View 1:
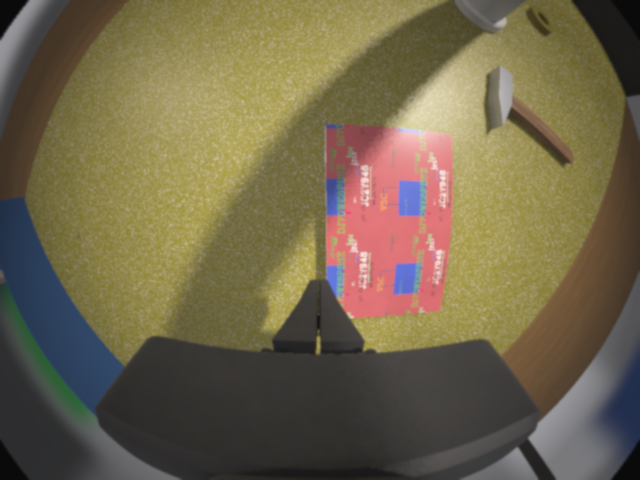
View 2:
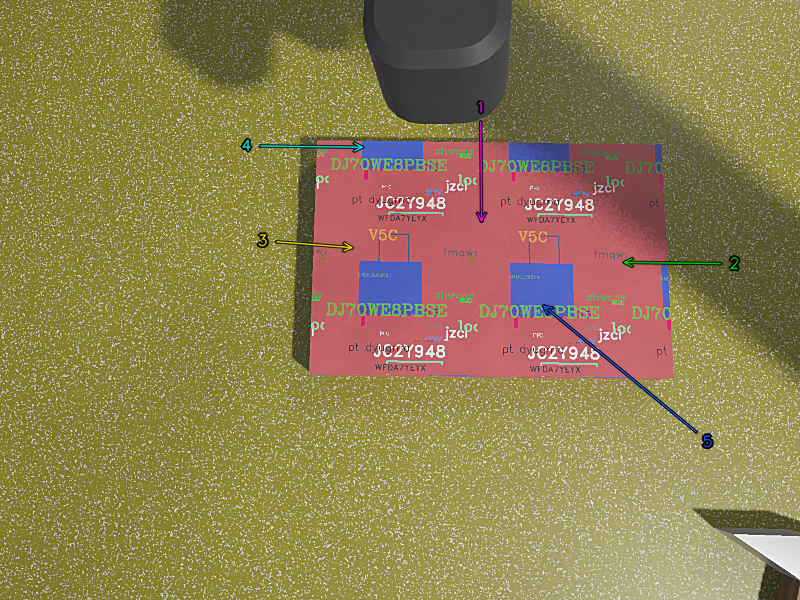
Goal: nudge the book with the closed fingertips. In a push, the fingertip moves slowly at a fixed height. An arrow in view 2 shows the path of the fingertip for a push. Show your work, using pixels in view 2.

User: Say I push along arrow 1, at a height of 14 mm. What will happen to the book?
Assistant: Center of mass: (487, 259)
Path: (480, 121) to (481, 221)
Looking along the push, its line passes 4 mm right of the center of mass.
That leaves almost no lever to turn it.
Answer: It slides along with almost no turn.
